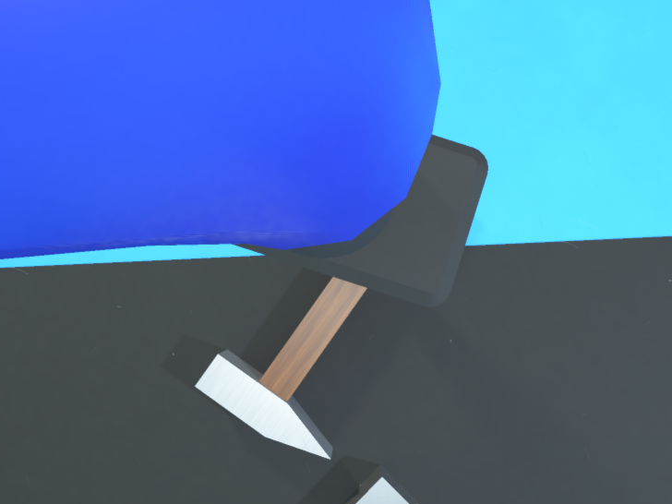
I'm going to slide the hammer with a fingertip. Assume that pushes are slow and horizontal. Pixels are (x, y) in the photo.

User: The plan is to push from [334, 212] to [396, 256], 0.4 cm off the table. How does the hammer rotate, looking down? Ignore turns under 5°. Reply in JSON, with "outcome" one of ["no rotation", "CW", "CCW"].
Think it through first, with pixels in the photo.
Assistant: In the photo, it goes mostly right.
The center of mass is at [270, 388].
The push's line passes above the center of mass.
Pushing right, above the center of mass, turns it clockwise.
Answer: {"outcome": "CW"}
